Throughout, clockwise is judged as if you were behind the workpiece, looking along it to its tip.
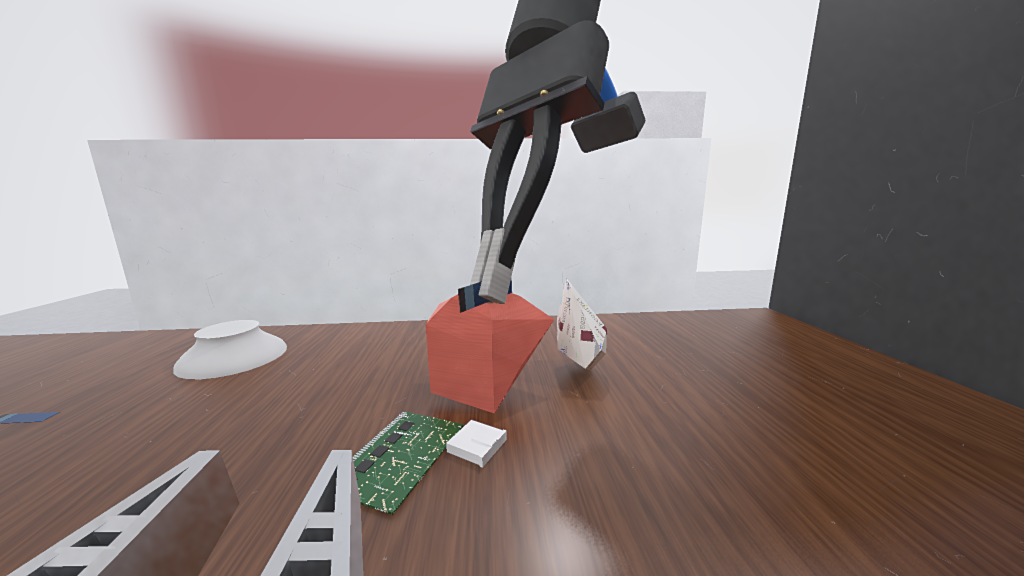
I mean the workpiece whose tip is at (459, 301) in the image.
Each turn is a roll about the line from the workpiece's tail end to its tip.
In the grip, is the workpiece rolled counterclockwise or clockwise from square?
counterclockwise
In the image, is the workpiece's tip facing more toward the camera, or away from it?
toward
